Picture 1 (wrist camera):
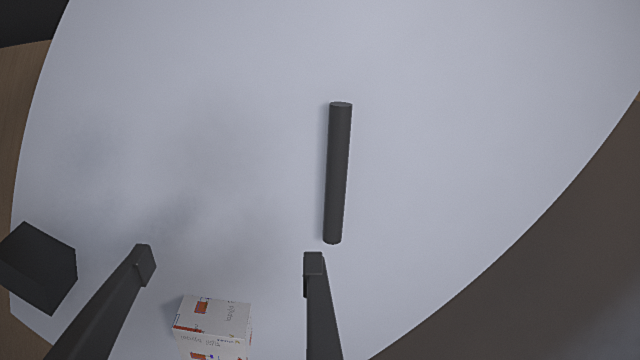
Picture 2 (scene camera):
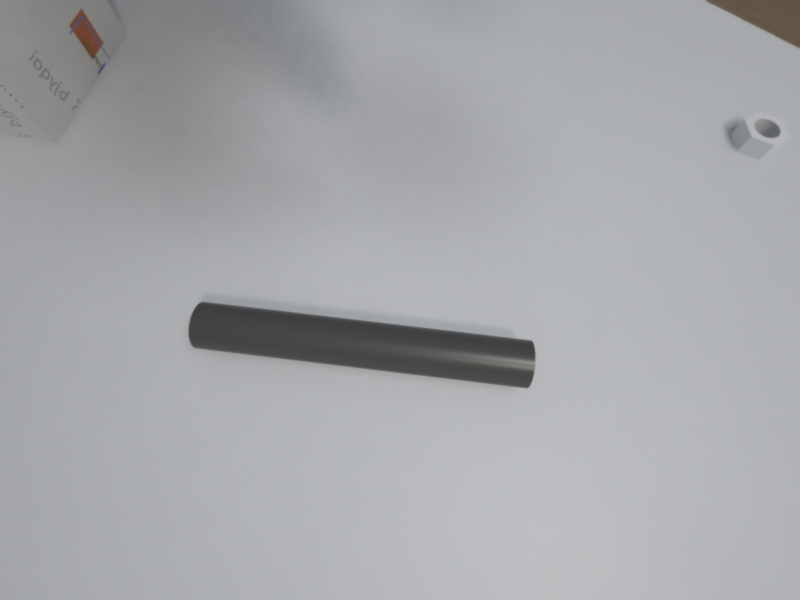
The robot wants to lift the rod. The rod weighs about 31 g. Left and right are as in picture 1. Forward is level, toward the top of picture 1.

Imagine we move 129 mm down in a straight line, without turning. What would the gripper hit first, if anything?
Nothing
